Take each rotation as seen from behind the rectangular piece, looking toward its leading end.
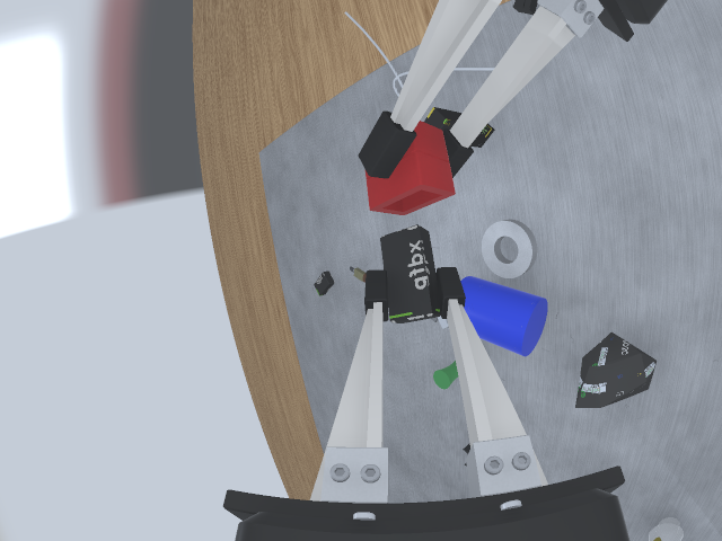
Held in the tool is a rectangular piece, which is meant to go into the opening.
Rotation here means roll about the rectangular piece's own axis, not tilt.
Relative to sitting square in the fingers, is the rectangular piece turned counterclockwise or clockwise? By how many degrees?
Counterclockwise, 30.8 deg
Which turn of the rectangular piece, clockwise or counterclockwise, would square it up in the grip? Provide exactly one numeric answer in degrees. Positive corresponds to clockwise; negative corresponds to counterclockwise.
30.8
